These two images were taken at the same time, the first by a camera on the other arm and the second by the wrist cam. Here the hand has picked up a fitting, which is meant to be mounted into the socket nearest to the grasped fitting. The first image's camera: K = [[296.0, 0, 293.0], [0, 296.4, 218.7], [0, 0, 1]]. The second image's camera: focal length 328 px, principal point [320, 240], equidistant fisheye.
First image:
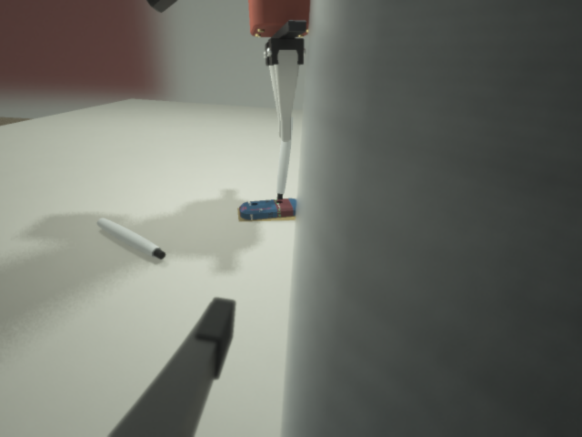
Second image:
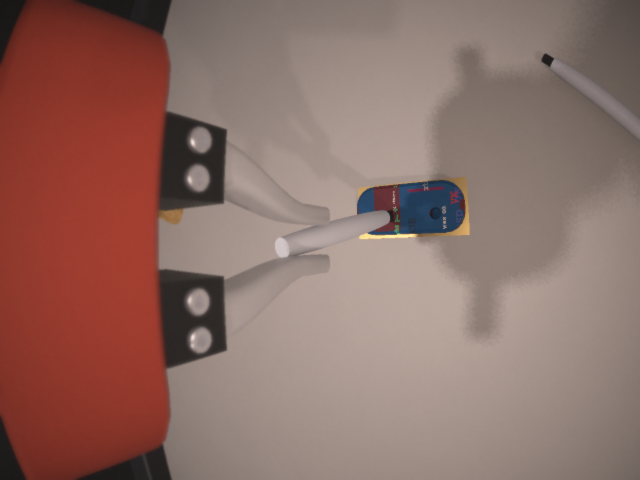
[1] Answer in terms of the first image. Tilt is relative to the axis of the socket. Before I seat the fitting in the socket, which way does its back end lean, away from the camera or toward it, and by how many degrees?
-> Away from the camera, by 13 degrees.

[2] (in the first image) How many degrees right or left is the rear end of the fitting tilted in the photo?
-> 8° right.

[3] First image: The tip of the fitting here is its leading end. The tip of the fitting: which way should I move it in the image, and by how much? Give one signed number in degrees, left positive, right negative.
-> -8°

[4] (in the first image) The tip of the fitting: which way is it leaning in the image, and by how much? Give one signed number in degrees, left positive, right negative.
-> 8°
